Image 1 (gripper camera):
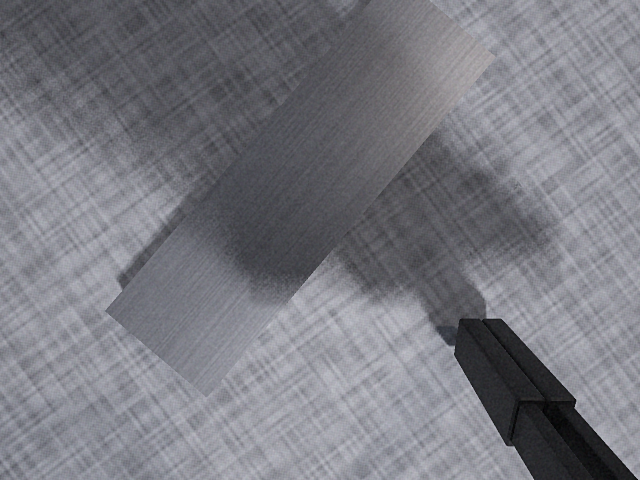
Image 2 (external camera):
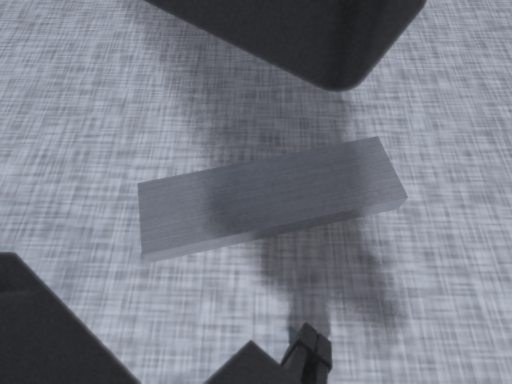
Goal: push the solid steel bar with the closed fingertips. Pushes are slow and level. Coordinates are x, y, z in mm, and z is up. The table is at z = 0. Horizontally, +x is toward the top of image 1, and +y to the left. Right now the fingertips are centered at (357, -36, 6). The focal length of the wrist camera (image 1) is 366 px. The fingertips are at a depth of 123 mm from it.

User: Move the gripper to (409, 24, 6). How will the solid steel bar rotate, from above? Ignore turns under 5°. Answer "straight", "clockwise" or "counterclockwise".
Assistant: straight
